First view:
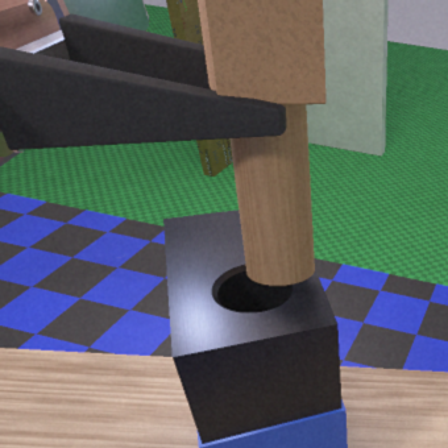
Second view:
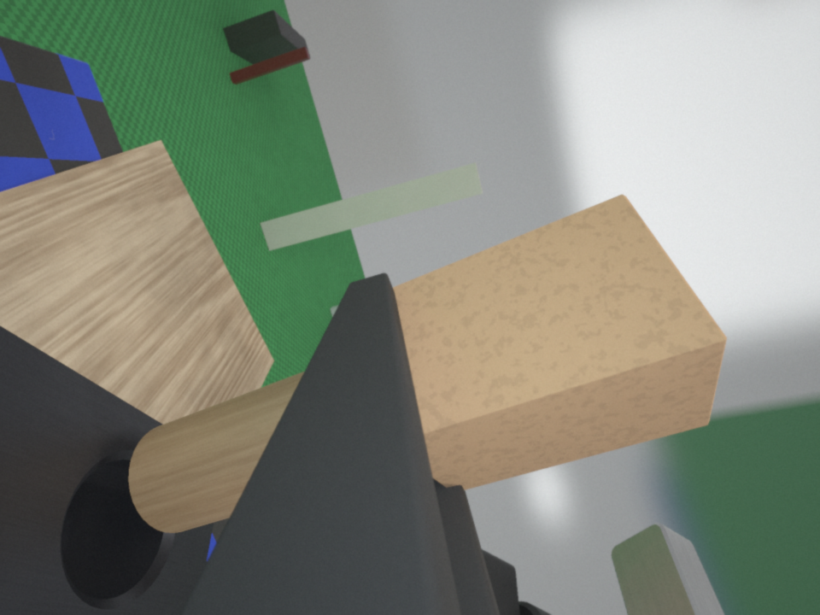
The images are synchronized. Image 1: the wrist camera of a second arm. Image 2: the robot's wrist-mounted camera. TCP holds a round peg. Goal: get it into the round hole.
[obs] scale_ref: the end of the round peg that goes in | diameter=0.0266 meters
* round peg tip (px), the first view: [281, 270]
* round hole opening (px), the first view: [255, 286]
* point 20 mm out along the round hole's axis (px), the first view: [248, 245]
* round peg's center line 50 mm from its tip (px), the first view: [270, 144]
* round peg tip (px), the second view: [175, 475]
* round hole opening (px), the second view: [127, 523]
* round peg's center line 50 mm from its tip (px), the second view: [346, 418]
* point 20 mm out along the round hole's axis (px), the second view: [201, 511]
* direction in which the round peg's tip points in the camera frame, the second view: [-0.90, 0.35, 0.25]
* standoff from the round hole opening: 8.0 mm
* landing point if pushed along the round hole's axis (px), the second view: [148, 480]
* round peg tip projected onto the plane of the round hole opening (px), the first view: [283, 285]
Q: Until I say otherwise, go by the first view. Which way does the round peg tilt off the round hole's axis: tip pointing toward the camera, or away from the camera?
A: toward
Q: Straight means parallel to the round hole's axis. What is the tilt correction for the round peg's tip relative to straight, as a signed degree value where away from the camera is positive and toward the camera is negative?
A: +9°
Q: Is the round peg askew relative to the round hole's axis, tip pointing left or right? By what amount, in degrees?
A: left, 2°
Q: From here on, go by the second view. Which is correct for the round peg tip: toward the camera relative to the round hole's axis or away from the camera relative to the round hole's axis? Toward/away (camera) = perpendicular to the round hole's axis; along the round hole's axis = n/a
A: away
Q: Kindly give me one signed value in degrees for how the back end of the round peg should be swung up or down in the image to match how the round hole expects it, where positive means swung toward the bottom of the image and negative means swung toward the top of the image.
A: +6°
